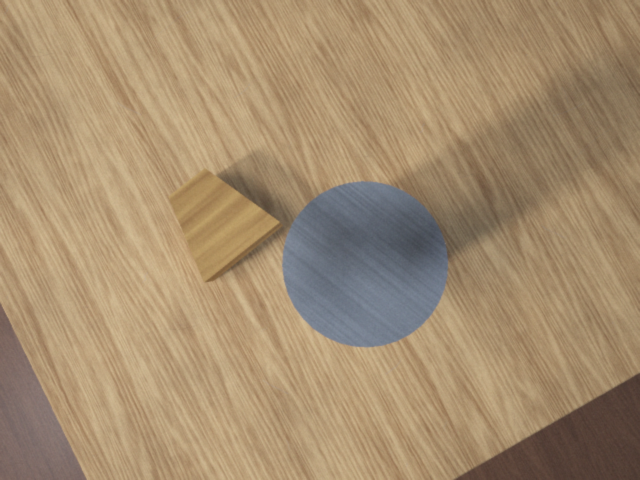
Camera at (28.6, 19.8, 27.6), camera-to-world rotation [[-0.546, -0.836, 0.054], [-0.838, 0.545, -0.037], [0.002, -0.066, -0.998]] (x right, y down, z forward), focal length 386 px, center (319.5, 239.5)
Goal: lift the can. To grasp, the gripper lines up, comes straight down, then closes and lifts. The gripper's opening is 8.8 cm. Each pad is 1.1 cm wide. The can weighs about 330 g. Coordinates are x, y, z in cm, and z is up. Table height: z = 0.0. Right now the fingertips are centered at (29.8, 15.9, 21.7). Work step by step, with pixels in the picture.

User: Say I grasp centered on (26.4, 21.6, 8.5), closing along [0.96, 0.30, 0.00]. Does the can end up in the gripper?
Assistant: Open fingertips: (244, 265) and (382, 381)
Their height above the table: 8.5 cm
Way in: clear.
The fingers overlap it by 3.7 cm from their tips.
They meet a corner or a slope.
That's too steep for friction to hold.
Answer: No.
